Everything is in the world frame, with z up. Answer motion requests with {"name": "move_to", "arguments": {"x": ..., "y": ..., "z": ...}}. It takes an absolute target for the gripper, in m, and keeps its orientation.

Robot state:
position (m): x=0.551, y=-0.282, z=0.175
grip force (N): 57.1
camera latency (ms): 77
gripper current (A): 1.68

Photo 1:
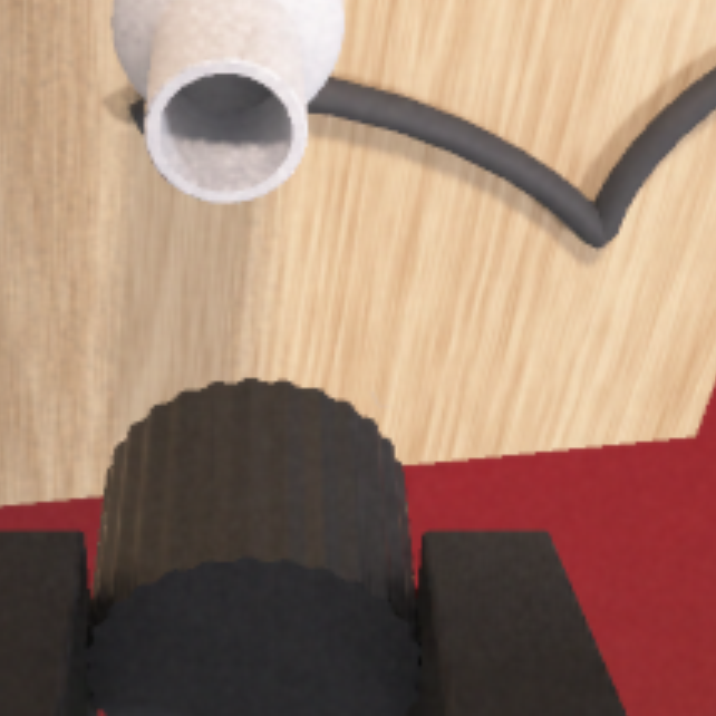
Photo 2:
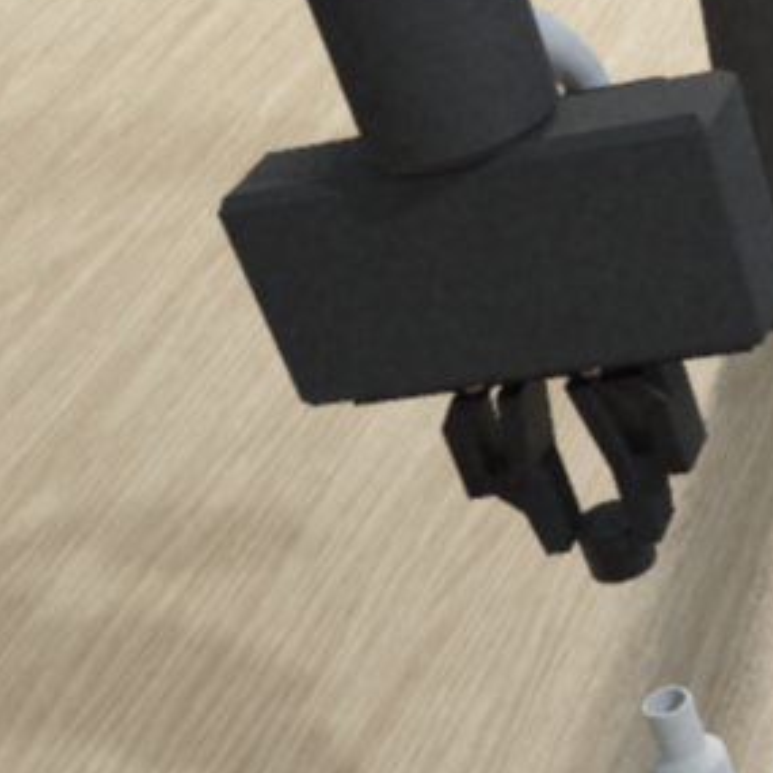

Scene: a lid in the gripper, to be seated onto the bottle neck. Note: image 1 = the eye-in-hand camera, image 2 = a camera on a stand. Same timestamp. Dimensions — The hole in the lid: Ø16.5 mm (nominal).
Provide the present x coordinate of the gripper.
0.551 m

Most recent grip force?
57.1 N
